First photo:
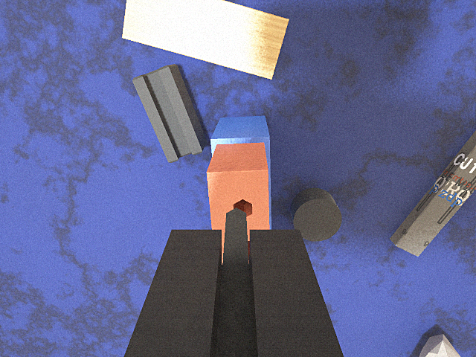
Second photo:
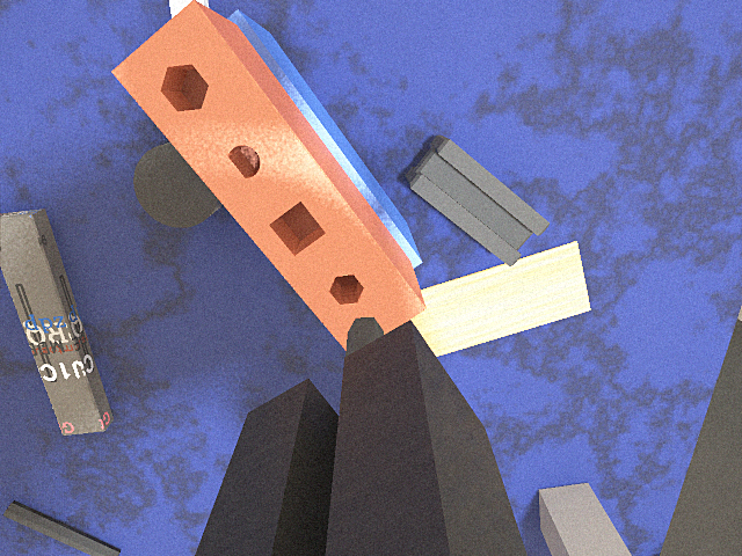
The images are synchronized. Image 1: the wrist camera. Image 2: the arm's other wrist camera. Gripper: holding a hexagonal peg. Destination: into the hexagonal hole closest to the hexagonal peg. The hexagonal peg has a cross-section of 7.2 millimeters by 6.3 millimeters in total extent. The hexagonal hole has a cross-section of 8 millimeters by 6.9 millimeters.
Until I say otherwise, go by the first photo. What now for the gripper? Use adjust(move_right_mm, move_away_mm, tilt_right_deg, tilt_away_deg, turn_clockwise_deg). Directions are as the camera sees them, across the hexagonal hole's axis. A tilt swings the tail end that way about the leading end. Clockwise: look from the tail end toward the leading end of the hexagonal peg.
adjust(2.0, 4.6, -2, 0, -3)

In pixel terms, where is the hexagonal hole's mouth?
(242, 209)

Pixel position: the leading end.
(236, 217)

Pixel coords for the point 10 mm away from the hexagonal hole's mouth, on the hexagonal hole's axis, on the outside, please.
(242, 222)

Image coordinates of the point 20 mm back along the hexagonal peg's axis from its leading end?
(235, 254)

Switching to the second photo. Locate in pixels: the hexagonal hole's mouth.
(346, 290)

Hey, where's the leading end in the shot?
(365, 331)

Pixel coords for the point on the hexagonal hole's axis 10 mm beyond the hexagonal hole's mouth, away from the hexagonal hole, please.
(345, 307)

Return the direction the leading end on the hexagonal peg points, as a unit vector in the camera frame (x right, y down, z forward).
[0.00, -0.36, 0.93]

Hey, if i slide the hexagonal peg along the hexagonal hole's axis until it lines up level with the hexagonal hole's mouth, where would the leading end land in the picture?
(364, 302)

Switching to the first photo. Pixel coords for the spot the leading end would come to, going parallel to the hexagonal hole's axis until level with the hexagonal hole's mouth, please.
(238, 197)
